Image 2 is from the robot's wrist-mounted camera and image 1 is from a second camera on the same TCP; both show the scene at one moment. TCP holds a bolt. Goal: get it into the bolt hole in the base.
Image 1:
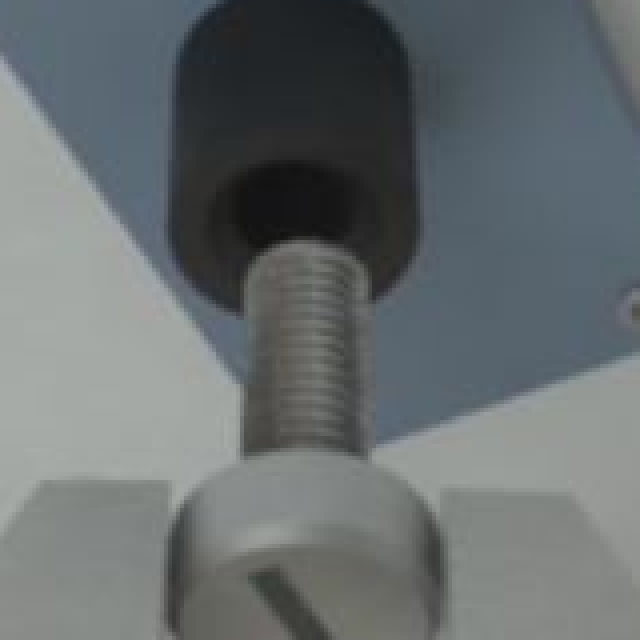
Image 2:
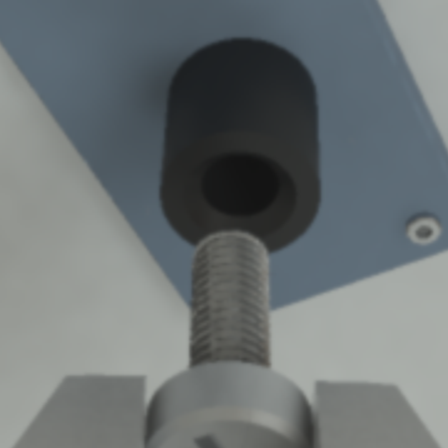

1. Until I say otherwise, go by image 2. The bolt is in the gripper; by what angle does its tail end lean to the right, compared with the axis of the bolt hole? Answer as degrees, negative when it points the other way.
0.9
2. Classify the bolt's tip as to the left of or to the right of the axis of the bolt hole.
left
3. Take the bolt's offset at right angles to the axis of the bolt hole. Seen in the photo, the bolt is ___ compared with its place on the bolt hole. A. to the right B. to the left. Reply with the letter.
B
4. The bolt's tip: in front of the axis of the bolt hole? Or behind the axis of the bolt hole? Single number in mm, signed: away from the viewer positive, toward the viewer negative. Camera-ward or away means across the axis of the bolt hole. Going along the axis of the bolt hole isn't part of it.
1.7
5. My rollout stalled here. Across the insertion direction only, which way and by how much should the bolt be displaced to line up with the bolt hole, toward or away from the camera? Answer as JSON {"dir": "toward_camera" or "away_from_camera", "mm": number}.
{"dir": "toward_camera", "mm": 1.7}
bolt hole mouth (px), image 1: [293, 230]
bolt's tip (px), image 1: [306, 286]
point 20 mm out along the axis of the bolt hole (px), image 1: [295, 443]
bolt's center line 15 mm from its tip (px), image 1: [305, 456]
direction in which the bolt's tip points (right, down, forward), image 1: [0.02, -0.75, 0.66]
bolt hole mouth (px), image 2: [239, 197]
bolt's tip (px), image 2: [230, 258]
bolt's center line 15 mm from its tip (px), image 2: [229, 365]
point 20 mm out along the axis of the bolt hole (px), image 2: [236, 334]
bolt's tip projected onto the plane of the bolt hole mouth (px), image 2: [232, 209]
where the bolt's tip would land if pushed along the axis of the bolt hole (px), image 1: [305, 210]
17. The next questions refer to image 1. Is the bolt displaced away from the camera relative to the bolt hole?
No
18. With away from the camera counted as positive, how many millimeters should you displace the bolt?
1.7 mm
